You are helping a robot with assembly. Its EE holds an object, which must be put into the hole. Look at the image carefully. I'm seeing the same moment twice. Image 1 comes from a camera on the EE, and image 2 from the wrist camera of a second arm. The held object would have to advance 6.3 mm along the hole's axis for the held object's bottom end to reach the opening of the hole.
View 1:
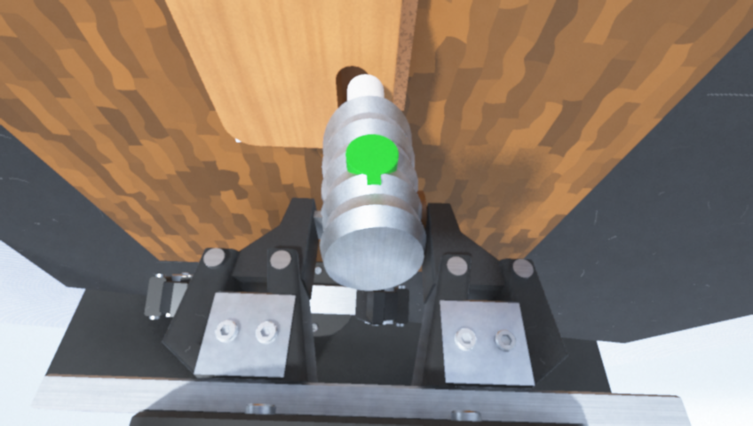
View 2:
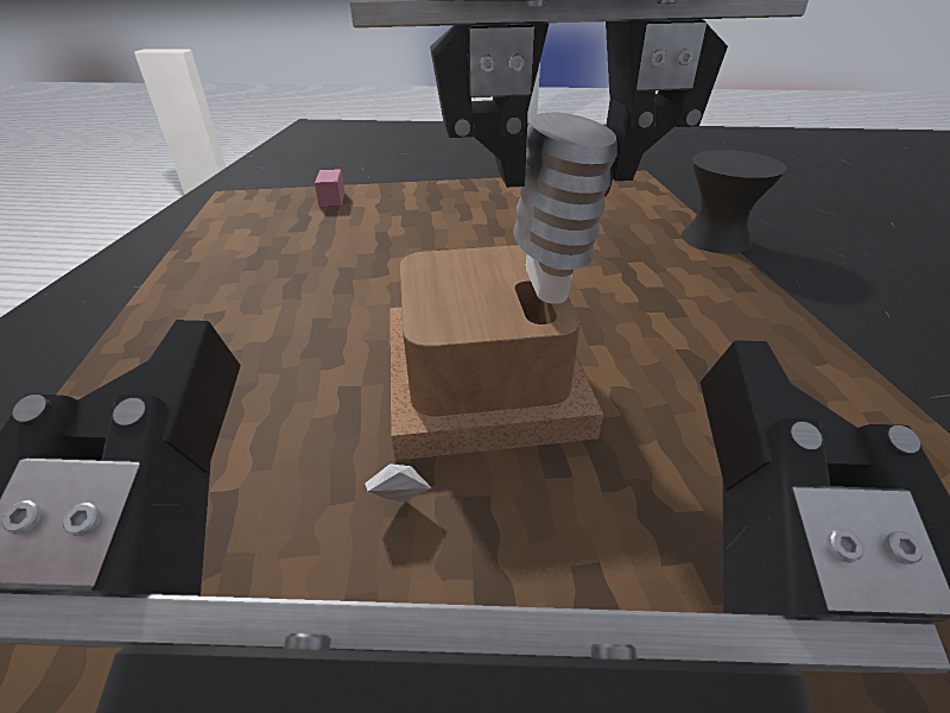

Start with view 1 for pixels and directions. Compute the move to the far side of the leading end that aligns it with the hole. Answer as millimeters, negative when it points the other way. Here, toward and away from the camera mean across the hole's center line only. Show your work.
View 1: leading end at [365, 112], hole at [353, 105]
View 2: leading end at [545, 282], hole at [534, 301]
Let g be the gap along the axis, d the offset away from view 1's camera, and s the offset to the right in view 1
s ≈ 4.1 mm
In view 1 it looks 1.9 mm out along the axis: 0.66 g + 0.75 d - 0.02 s = 1.9
In view 2 it looks 7.3 mm out along the axis: 0.85 g - 0.51 d + 0.1 s = 7.3
Solving: g = 6.3 mm, d = -2.9 mm
Final answer: +2.9
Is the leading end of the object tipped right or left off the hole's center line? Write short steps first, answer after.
Leading end at [365, 112]
50 mm back along its center line: [372, 244]
If it were straight, that would be at [357, 243]
The difference has a component of 14.9 px right
At about 3.73 px/mm, that's 14.9 / 3.73 = 4.0 mm
Its rear end leans asin(4.0 / 50) = 5° that way, so its leading end points left
Final answer: left
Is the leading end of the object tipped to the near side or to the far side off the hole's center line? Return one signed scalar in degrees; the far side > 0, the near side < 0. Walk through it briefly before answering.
If it were straight, the object would be seen about 42° from end-on
It's seen about 43° from end-on
Its rear end leans 43 - 42 = 1° to the far side, so its leading end points to the near side
Final answer: -1
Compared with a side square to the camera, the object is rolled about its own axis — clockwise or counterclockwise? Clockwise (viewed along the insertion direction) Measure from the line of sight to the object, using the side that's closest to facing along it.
clockwise
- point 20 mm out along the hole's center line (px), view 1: [350, 147]
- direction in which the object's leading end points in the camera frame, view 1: [-0.05, -0.86, 0.51]
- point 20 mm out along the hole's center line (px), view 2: [538, 254]
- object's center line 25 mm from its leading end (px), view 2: [556, 220]
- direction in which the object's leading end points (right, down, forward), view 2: [-0.07, 0.79, 0.61]
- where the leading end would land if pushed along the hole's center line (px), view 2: [544, 297]
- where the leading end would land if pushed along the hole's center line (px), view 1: [365, 99]
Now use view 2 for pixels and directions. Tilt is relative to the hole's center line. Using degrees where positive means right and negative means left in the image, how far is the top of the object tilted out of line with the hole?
5°
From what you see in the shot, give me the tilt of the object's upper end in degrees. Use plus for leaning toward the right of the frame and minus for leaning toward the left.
5°
